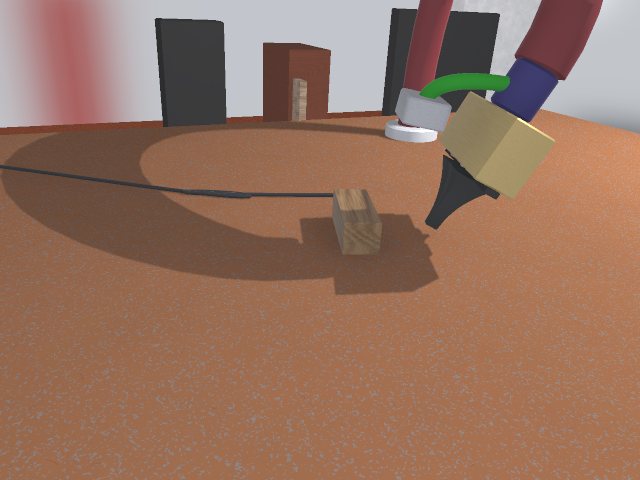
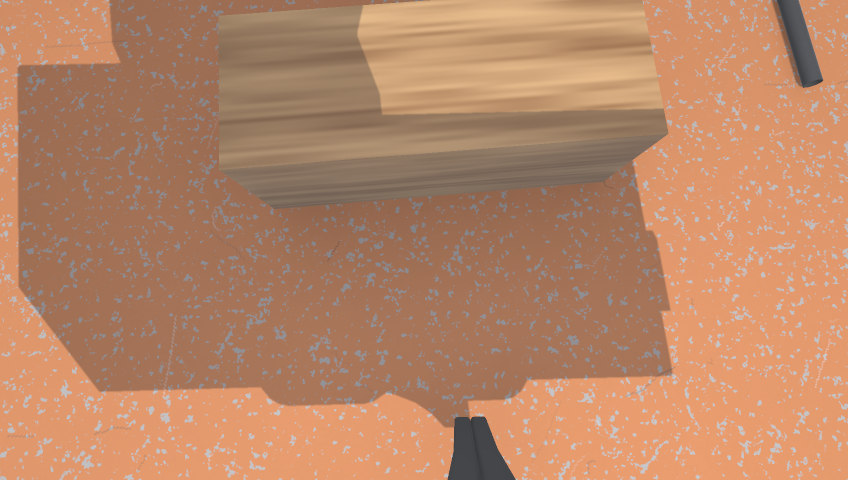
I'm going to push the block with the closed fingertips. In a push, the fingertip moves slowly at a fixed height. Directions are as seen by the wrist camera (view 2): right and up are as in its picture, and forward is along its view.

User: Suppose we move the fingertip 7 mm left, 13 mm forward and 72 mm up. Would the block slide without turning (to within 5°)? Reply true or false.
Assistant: true
